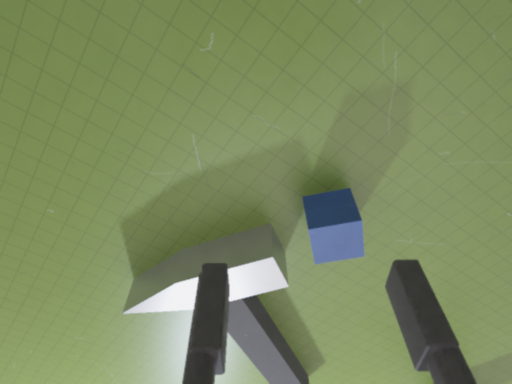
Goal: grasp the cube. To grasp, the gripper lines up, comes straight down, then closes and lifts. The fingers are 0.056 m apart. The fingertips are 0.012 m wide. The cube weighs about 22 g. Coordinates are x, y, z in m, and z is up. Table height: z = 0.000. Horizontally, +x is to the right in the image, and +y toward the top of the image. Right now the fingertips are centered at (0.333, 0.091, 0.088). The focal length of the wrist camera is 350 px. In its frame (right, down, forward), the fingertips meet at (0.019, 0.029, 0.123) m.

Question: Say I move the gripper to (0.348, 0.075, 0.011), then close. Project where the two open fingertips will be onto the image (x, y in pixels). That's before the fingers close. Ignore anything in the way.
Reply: (265, 183) and (366, 181)

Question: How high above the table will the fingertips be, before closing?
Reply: 0.011 m

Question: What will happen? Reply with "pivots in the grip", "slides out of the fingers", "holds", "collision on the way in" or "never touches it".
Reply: never touches it
